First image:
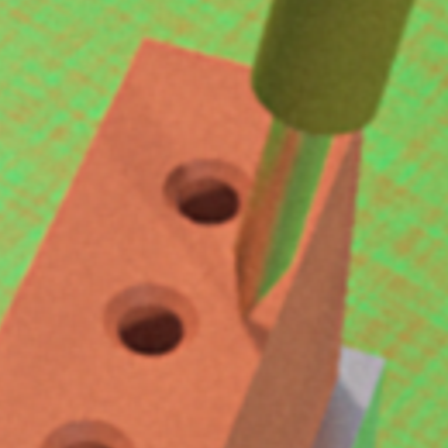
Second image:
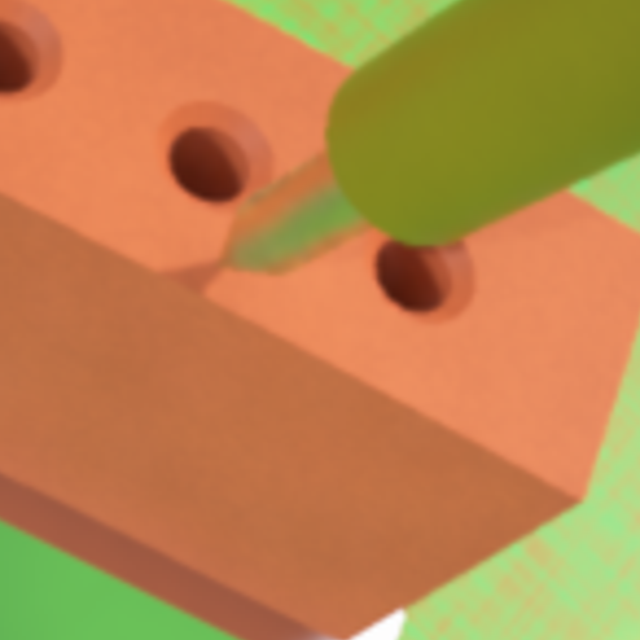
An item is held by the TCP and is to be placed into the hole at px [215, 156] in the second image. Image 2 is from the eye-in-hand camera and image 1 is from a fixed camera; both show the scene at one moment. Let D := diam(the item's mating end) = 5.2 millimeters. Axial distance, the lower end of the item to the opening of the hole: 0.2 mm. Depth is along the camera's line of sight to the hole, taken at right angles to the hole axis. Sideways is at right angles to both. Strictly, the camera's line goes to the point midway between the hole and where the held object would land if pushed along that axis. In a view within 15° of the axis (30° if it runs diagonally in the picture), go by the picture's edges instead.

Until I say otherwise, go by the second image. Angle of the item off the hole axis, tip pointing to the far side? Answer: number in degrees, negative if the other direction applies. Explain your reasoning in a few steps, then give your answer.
Tip at (222, 263)
30 mm back along its center line: (450, 129)
If it were straight, that would be at (424, 34)
The difference has a component of 50.9 px to the near side
At about 15.11 px/mm, that's 50.9 / 15.11 = 3.4 mm
Its back end leans asin(3.4 / 30) = 7° that way, so its tip points to the far side
Answer: 7
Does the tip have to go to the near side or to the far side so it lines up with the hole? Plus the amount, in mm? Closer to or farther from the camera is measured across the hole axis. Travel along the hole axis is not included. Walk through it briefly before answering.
The second image: tip at (222, 263), hole at (215, 156)
The first image: tip at (243, 315), hole at (151, 320)
Let g be the gap along the axis, d the offset away from the second image's camera, and s the offset to the right in the second image
s ≈ 4.6 mm
In the second image it looks -5.1 mm out along the axis: 0.56 g + 0.83 d - 0.02 s = -5.1
In the first image it looks 7.7 mm across the axis (right is positive): -0.86 d + 0.51 s = 7.7
Solving: g = 0.3 mm, d = -6.2 mm
Answer: 6.2 mm to the far side
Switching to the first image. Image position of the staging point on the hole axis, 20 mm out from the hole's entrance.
(157, 156)
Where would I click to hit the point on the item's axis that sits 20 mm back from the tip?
(297, 145)
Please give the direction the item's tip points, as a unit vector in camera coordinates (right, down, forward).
[-0.17, 0.78, 0.61]
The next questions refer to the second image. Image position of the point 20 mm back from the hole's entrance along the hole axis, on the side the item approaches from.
(336, 3)
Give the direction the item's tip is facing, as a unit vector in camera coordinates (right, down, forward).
[-0.30, 0.00, 0.95]
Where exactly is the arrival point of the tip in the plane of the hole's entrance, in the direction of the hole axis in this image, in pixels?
(221, 265)
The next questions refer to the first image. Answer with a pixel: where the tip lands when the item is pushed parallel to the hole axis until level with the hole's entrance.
(243, 317)
